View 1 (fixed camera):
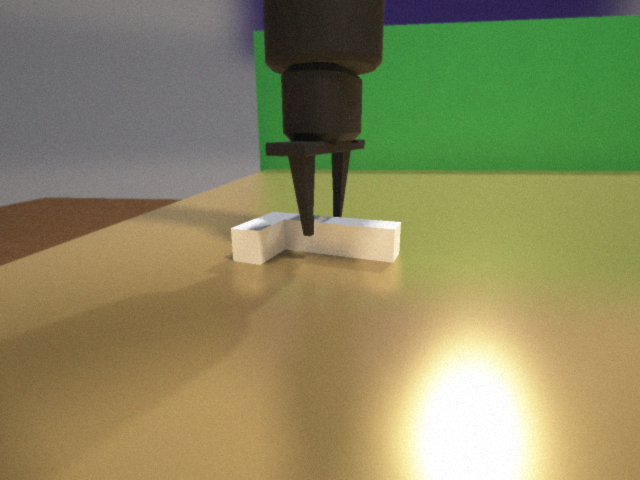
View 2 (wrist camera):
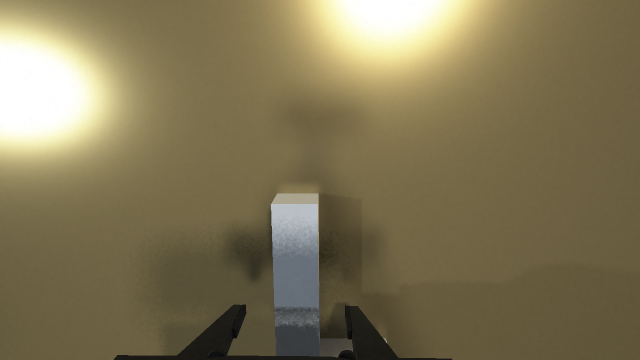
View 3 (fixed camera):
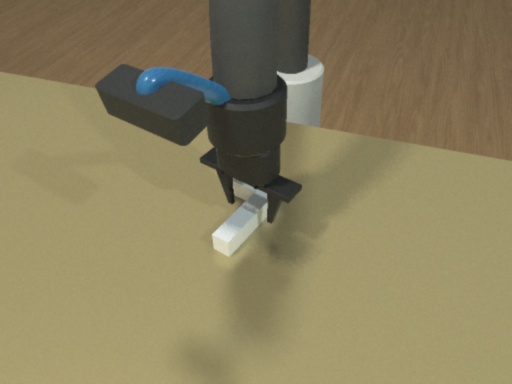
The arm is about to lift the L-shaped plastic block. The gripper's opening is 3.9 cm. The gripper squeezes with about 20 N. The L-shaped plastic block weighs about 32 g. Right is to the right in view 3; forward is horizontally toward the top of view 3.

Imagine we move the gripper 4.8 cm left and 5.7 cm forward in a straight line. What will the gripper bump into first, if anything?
The L-shaped plastic block
